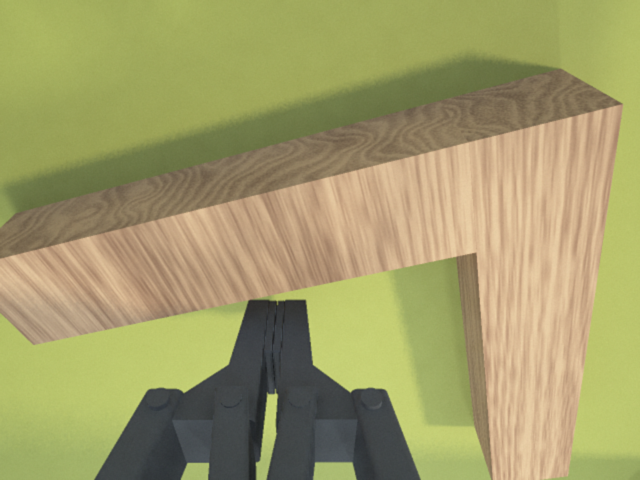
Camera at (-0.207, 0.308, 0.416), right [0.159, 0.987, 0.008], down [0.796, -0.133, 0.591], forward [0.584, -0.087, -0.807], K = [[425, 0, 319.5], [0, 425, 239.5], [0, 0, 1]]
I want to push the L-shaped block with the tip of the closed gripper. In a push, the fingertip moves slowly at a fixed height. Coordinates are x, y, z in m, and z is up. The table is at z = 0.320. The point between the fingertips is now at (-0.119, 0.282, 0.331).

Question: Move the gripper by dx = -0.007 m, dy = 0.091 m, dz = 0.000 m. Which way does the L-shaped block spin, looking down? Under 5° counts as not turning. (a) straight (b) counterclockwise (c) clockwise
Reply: a
